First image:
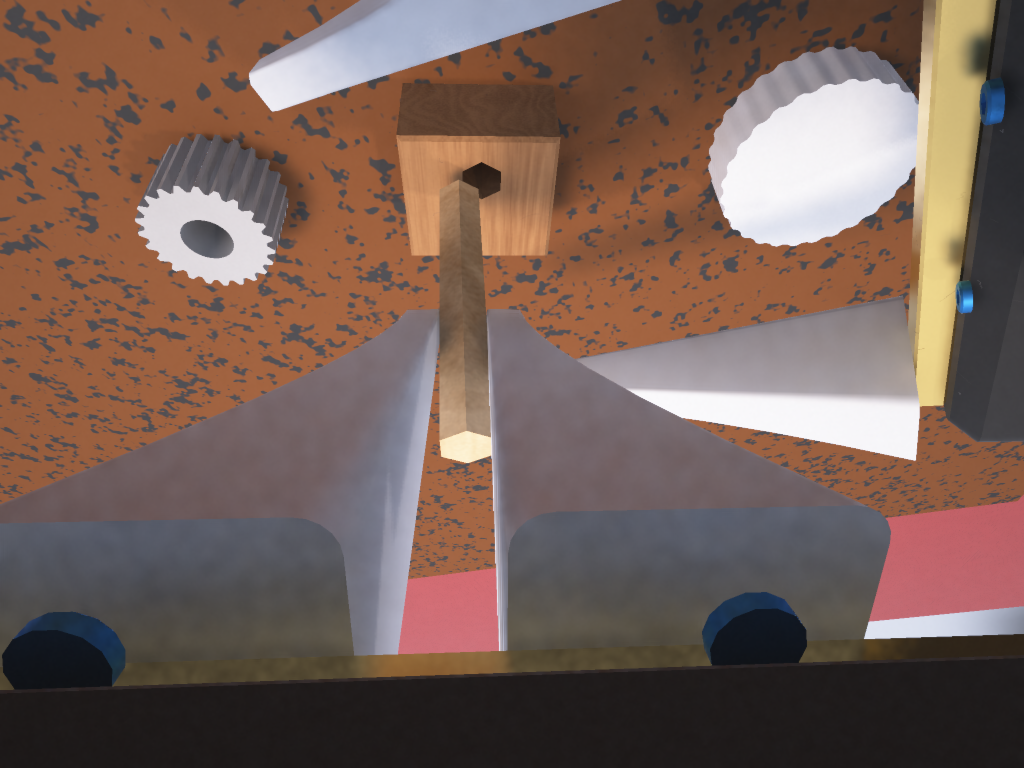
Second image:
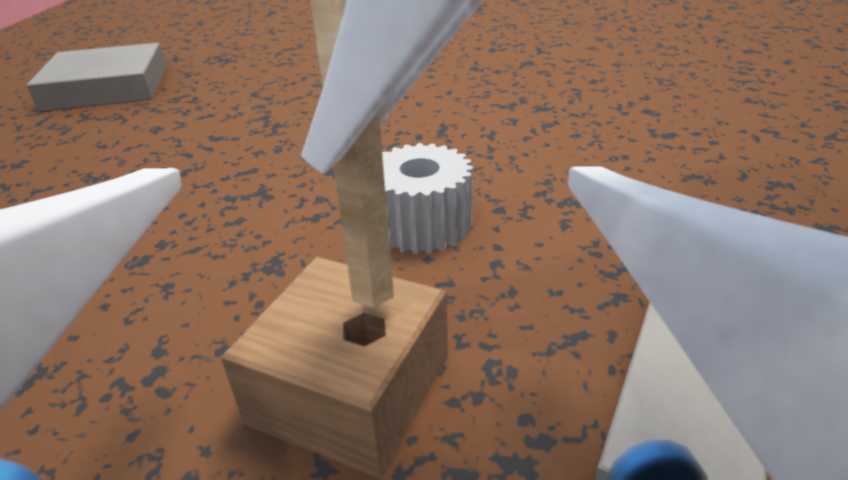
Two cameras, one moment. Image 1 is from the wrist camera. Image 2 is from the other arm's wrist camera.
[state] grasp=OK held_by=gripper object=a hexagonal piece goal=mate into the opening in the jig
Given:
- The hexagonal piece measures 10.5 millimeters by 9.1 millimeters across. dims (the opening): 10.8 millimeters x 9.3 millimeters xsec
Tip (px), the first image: [459, 198]
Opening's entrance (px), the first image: [481, 181]
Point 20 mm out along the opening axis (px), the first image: [482, 236]
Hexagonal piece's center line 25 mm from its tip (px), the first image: [461, 270]
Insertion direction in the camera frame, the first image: [-0.04, -0.81, 0.58]
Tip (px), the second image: [372, 291]
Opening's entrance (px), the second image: [364, 329]
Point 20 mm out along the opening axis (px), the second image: [354, 257]
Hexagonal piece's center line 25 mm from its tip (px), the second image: [362, 197]
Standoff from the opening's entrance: 6.7 mm
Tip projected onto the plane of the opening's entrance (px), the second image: [375, 313]
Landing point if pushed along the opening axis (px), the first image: [459, 181]
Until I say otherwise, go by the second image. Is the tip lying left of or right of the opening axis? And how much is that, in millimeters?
2.9 mm right
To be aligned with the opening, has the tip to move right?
No
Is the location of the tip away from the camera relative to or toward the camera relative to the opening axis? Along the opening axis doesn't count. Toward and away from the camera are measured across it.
Away
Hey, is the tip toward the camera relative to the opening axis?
No
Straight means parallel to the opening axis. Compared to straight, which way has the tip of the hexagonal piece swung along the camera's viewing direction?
Away from the camera
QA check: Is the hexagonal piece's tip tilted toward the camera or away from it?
The tip is tilted 2° away from the camera.
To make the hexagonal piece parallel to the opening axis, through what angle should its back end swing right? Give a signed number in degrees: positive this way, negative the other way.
0
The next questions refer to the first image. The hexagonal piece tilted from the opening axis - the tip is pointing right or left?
Left
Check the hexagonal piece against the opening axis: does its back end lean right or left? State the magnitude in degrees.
2° right
